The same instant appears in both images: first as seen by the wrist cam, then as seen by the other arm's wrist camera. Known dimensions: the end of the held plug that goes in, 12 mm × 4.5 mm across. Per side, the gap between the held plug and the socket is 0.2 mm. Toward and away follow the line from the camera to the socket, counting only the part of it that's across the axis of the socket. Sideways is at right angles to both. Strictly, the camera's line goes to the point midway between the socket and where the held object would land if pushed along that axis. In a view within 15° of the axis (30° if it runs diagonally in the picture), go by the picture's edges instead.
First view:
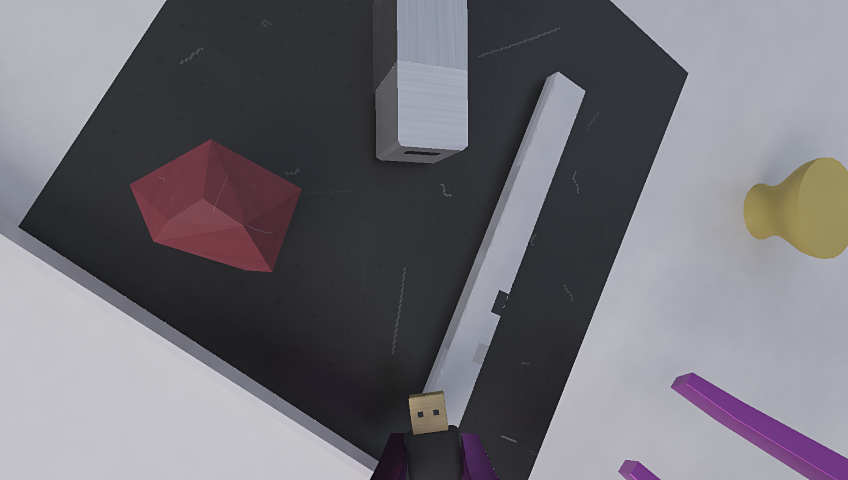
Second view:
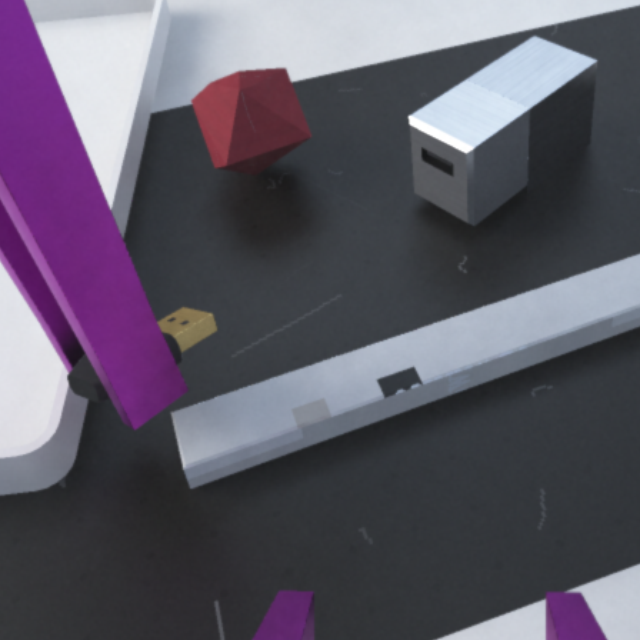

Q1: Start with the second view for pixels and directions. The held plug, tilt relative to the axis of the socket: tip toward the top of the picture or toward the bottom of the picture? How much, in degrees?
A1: 4 degrees down
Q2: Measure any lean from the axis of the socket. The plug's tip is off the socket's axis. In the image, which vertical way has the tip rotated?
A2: Down
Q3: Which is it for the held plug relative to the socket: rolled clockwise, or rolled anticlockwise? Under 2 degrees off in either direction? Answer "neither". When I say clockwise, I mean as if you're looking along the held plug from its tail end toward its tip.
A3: Anticlockwise
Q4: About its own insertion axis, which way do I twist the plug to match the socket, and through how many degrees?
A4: Clockwise, through 22 degrees.
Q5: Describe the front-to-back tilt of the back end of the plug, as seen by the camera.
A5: Leaning toward the camera
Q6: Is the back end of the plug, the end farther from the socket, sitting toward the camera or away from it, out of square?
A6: Toward the camera
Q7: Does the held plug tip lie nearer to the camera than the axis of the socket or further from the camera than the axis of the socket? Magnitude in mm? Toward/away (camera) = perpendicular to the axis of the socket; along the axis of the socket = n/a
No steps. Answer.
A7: 2 mm nearer
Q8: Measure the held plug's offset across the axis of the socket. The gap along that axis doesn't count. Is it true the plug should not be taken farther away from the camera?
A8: No
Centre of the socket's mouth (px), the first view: (422, 153)
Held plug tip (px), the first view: (426, 394)
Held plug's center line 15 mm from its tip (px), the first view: (432, 440)
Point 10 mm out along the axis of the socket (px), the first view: (422, 182)
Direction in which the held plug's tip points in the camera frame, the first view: [-0.14, -0.98, 0.13]
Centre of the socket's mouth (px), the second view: (437, 162)
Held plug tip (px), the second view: (200, 318)
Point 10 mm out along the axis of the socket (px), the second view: (413, 178)
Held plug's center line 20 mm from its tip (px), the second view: (128, 360)
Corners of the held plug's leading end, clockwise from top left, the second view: (183, 306), (213, 313), (218, 330), (188, 323)
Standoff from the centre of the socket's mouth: 83 mm
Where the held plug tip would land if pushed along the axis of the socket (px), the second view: (436, 155)
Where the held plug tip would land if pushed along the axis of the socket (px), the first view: (424, 151)
